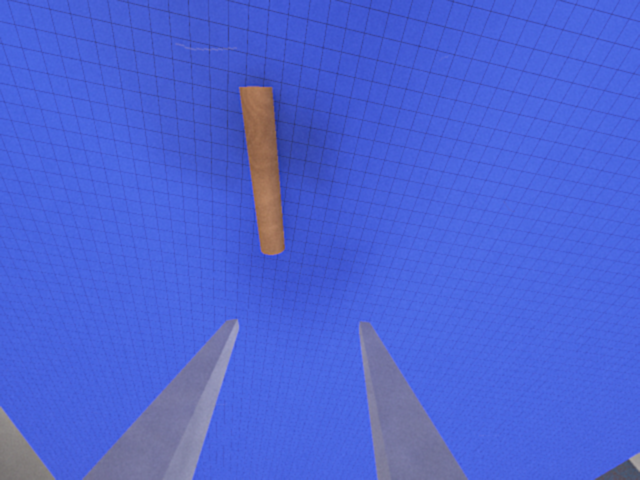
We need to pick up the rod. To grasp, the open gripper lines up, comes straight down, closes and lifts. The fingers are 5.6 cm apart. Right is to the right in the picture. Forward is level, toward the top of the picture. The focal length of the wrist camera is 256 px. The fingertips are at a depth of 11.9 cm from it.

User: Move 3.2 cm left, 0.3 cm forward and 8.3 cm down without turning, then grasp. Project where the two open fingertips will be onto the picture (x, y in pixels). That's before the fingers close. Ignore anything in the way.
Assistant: (227, 233) and (302, 234)

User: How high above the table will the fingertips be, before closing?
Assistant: 2.3 cm

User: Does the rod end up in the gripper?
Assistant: No

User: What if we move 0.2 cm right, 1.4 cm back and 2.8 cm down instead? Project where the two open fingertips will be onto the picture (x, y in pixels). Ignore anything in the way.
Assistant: (260, 303) and (355, 304)

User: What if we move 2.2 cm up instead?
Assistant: (221, 367) and (366, 369)

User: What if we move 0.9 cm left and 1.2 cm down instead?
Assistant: (228, 304) and (339, 306)

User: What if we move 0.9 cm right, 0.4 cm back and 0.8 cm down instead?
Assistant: (261, 316) and (373, 318)

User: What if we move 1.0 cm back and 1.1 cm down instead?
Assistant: (248, 321) and (355, 322)

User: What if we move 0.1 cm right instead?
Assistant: (240, 323) and (361, 325)

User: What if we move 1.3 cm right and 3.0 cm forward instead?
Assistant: (259, 269) and (397, 272)

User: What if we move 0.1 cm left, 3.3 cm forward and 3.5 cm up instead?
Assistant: (180, 334) and (378, 337)
